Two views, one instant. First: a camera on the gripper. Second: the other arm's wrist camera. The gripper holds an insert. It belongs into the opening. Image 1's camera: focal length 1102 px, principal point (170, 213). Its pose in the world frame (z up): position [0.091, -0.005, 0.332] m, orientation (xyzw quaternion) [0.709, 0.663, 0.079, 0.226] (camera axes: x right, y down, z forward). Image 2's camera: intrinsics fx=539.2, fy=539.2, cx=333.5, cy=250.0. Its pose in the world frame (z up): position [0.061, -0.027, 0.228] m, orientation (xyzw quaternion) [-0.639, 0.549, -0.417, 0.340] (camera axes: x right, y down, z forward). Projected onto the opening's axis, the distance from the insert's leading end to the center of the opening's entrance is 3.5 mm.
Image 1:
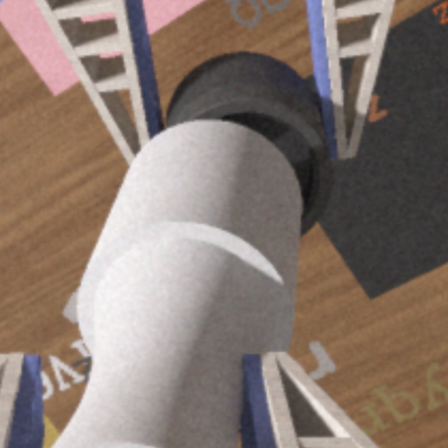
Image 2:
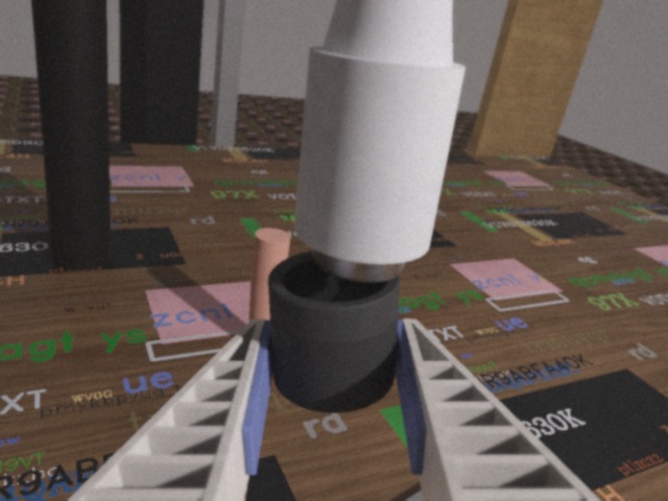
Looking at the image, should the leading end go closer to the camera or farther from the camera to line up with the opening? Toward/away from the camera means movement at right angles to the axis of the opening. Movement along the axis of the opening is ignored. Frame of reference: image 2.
farther
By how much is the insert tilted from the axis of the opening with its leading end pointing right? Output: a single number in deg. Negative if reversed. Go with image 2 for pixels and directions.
-6
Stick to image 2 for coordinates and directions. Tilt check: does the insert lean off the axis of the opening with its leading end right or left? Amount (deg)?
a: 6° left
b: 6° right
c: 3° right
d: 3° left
a
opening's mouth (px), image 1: (246, 180)
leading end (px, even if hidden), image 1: (215, 186)
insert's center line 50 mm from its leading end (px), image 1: (170, 375)
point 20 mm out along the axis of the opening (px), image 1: (252, 239)
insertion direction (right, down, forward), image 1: [0.03, -0.43, 0.90]
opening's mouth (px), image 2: (333, 274)
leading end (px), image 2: (357, 261)
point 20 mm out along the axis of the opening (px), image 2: (333, 178)
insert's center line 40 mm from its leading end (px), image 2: (388, 44)
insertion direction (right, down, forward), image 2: [0.00, 0.91, 0.41]
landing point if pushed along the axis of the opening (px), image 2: (357, 277)
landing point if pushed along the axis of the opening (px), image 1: (215, 177)
